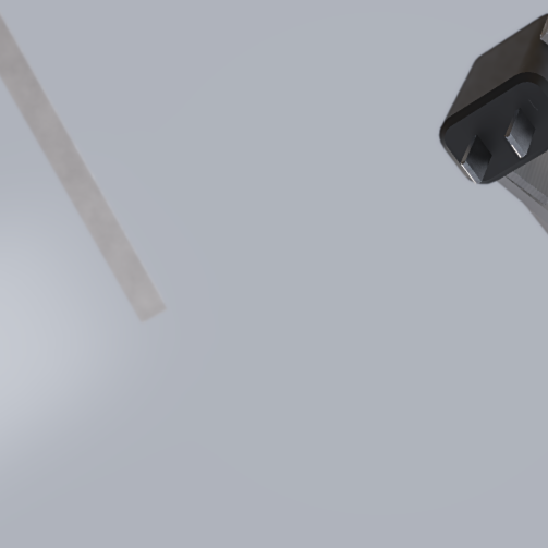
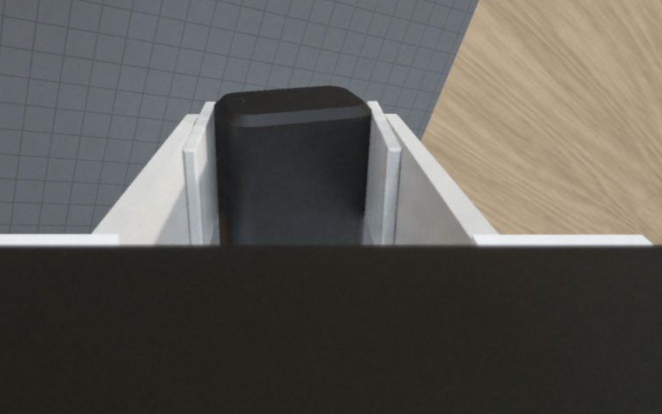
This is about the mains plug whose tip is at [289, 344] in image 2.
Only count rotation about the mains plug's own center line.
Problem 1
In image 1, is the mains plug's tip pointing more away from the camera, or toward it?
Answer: toward
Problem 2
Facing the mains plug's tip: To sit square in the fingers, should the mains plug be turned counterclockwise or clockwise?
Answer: counterclockwise
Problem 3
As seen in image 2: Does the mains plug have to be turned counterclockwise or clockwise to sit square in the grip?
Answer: clockwise
